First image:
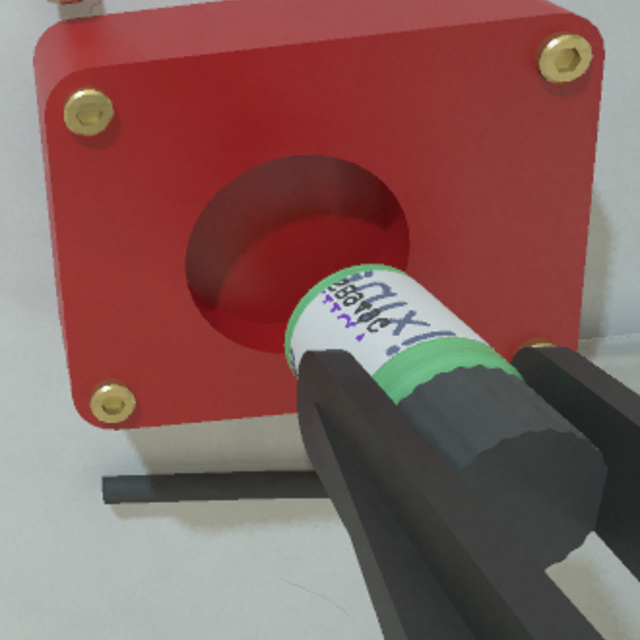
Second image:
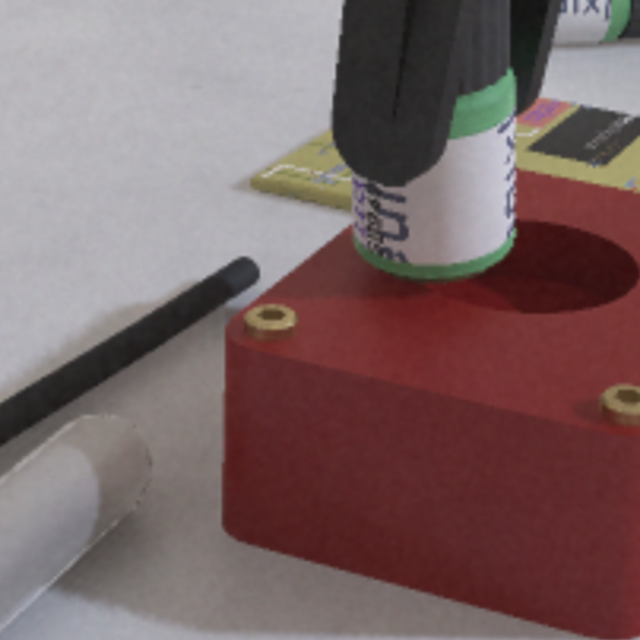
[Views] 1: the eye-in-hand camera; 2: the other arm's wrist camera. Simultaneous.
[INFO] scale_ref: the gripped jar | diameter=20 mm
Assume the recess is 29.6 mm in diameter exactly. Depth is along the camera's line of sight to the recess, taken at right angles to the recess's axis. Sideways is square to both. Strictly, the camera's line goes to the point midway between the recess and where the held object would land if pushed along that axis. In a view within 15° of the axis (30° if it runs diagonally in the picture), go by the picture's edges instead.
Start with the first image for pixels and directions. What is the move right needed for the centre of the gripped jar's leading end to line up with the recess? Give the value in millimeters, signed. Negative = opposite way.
-1.2

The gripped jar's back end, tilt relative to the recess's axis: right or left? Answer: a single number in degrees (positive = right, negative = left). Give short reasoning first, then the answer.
Leading end at (350, 324)
30 mm back along its center line: (479, 461)
If it were straight, that would be at (440, 464)
The difference has a component of 34.6 px right
At about 9.53 px/mm, that's 34.6 / 9.53 = 3.6 mm
Its back end leans asin(3.6 / 30) = 7° that way, so its leading end points left
So: 7

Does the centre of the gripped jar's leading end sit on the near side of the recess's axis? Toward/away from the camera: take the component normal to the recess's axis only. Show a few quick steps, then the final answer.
The first image: leading end at (350, 324), recess at (296, 257)
The second image: leading end at (434, 250), recess at (523, 263)
Let g be the gap along the axis, d the offset away from the first image's camera, and s the offset to the right in the first image
s ≈ 1.2 mm
In the first image it looks 11.0 mm out along the axis: 0.52 g + 0.86 d - 0.01 s = 11.0
In the second image it looks 0.9 mm out along the axis: 0.92 g - 0.06 d - 0.39 s = 0.9
Solving: g = 2.2 mm, d = 11.5 mm
So: no

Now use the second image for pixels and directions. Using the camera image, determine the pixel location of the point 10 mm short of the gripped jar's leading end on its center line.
(433, 179)

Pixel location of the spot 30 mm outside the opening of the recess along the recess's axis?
(539, 37)

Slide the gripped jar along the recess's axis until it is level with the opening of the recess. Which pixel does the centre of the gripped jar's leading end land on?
(433, 266)

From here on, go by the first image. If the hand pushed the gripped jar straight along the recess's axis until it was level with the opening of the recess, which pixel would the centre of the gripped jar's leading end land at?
(344, 316)

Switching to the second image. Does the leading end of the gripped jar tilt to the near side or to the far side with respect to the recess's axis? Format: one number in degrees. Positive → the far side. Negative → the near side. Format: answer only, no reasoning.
7

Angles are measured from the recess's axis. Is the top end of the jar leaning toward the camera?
Yes

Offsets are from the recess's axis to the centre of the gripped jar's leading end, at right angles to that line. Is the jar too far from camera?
No

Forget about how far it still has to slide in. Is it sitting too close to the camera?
Yes
